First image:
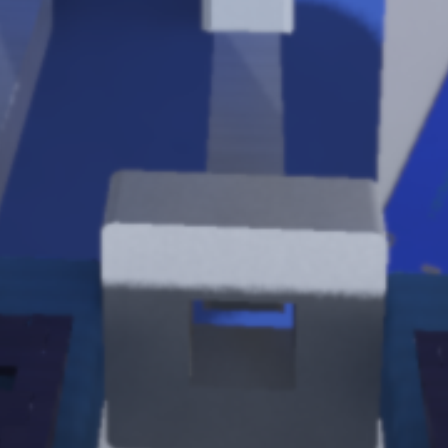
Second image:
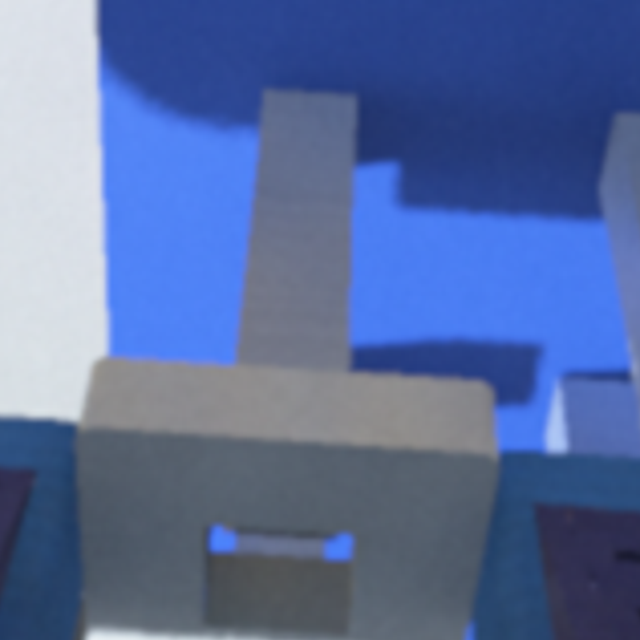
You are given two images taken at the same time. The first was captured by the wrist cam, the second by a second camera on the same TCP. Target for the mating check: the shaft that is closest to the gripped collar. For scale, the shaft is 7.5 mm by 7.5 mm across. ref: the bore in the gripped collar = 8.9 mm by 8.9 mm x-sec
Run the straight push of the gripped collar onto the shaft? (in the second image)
Yes. It's lined up and straight, so guide it straight on.
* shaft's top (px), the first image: (244,283)
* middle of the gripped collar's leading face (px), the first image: (242,284)
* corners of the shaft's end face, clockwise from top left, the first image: (210,254), (278,256), (277,312), (210,310)
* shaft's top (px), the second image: (282,503)
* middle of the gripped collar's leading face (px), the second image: (283,506)
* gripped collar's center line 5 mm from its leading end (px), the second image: (279,567)
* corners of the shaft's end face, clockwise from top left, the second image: (235,466), (333,472), (327,539), (233,533)
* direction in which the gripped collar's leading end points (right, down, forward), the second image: [0.05, -0.66, 0.75]
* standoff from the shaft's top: 0.0001 m
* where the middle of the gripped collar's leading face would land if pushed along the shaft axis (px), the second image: (283,504)
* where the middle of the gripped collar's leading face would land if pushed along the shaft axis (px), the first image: (242,282)
